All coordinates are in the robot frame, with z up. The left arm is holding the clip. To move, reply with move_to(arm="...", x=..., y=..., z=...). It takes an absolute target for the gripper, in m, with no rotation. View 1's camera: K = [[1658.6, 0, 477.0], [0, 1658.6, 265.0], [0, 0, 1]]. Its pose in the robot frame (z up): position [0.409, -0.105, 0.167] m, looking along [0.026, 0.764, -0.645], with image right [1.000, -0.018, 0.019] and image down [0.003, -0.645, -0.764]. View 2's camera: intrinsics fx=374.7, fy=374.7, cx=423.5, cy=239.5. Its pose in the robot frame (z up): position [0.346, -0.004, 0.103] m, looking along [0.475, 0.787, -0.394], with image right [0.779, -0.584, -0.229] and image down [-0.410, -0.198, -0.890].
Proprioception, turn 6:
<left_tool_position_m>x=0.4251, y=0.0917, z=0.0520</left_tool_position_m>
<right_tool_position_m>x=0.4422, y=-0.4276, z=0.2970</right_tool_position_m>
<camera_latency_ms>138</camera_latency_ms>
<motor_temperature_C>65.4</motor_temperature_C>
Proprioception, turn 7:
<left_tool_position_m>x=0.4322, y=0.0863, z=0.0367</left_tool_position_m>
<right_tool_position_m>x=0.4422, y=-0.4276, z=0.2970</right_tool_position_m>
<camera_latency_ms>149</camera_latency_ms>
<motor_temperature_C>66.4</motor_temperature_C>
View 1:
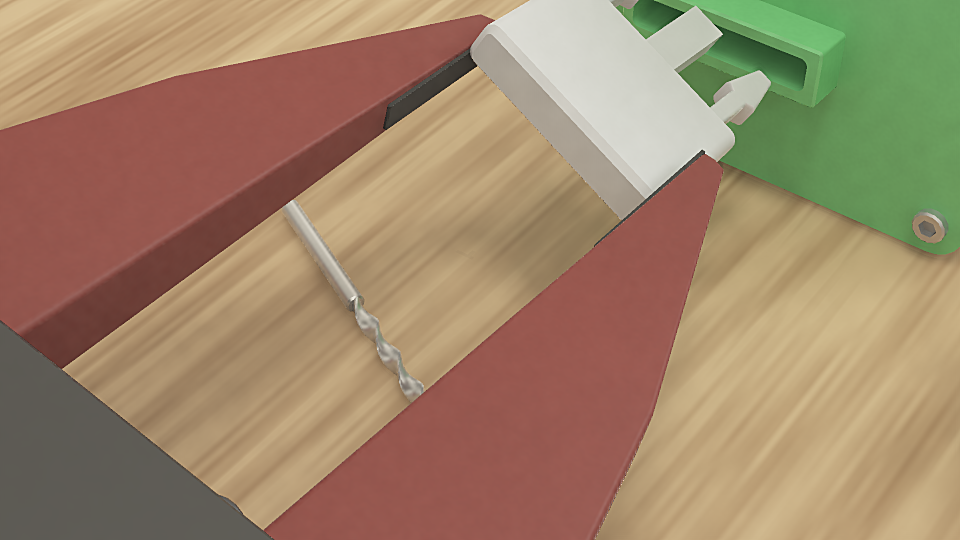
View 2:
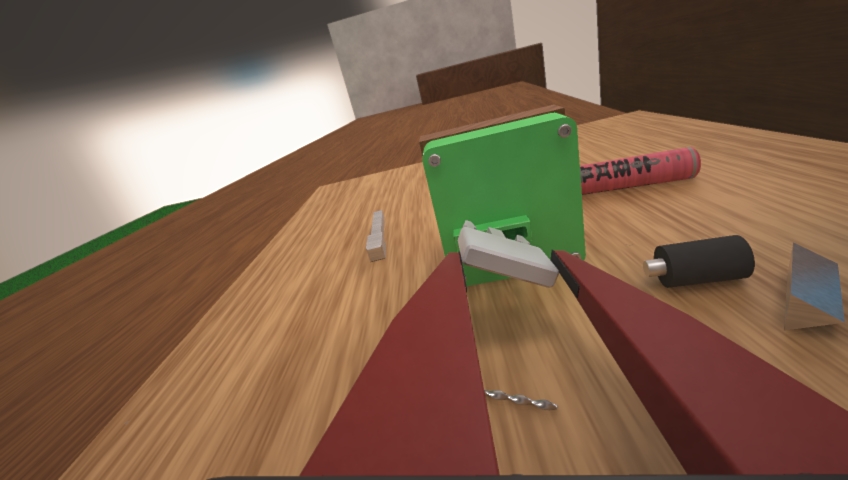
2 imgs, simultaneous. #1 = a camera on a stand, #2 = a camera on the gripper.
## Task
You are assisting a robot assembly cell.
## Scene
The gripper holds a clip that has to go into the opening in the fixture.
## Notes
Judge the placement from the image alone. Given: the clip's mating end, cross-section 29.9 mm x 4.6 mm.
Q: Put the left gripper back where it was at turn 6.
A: move_to(arm="left", x=0.4251, y=0.0917, z=0.0520)
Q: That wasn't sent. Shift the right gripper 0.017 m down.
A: move_to(arm="right", x=0.4422, y=-0.4276, z=0.2800)
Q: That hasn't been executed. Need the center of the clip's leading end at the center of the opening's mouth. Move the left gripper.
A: move_to(arm="left", x=0.4355, y=0.0902, z=0.0318)
